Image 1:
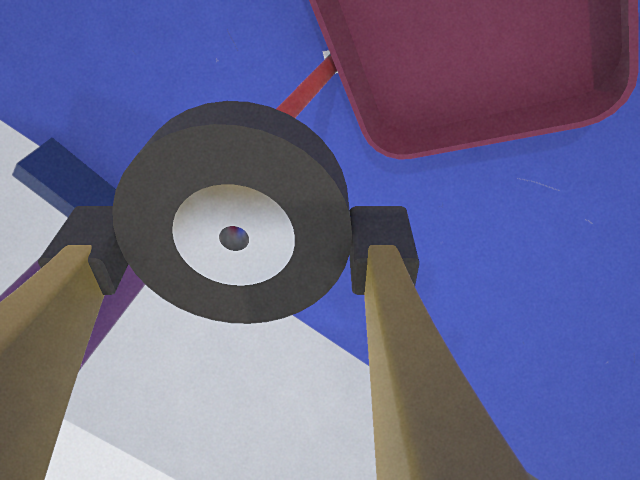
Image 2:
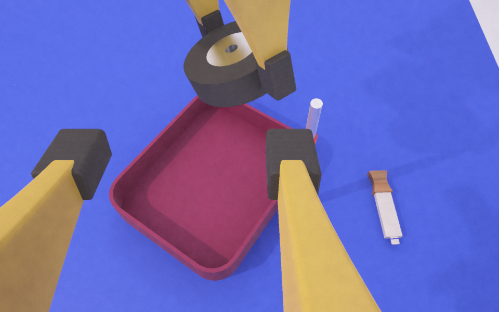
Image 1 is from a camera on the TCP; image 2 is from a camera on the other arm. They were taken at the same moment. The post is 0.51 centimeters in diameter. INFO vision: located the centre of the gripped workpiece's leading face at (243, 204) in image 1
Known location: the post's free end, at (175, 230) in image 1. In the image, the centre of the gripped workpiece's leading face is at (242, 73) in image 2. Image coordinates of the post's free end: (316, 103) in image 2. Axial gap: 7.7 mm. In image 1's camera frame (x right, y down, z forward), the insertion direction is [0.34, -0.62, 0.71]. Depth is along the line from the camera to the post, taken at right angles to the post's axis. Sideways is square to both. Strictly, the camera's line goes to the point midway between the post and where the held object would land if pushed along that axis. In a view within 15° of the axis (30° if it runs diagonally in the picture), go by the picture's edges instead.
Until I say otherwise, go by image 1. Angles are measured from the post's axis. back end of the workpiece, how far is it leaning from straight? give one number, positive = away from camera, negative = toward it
-18°
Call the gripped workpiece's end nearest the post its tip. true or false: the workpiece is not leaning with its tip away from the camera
false
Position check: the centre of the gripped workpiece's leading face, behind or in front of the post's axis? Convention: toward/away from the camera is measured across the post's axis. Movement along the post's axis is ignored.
In front
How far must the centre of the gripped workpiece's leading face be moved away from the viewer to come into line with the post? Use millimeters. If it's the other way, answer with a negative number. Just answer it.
32.0
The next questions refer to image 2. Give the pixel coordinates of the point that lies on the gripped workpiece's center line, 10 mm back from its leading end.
(233, 53)
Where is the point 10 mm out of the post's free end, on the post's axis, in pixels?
(319, 88)
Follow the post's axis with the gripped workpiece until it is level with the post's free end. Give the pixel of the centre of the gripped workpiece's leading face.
(243, 84)
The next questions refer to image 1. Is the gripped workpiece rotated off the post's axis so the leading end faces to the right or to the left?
Left
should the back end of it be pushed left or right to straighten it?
left
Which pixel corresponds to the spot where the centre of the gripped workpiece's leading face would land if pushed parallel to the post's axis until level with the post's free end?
(260, 183)
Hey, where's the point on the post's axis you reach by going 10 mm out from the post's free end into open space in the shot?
(152, 256)
